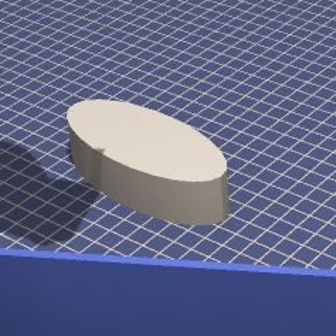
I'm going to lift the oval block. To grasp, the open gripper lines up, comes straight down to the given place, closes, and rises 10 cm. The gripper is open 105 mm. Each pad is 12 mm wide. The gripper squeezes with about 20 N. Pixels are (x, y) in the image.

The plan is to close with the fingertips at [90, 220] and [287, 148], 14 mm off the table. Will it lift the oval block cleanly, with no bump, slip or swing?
Yes
